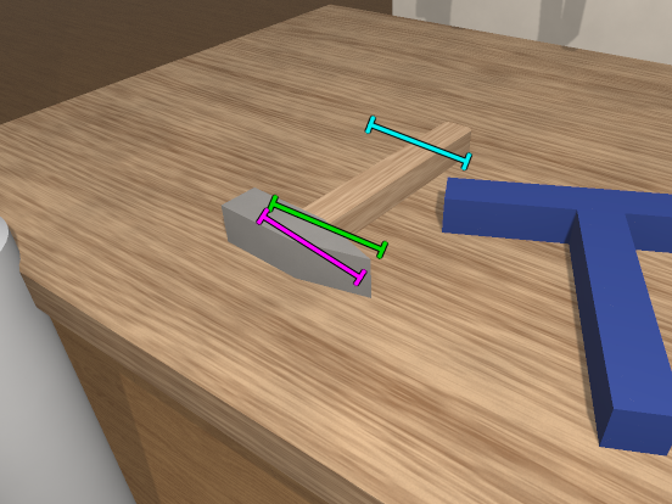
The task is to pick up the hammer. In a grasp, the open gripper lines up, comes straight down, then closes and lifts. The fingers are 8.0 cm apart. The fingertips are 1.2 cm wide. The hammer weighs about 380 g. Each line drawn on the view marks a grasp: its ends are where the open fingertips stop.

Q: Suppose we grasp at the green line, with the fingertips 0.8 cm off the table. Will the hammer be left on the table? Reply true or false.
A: false
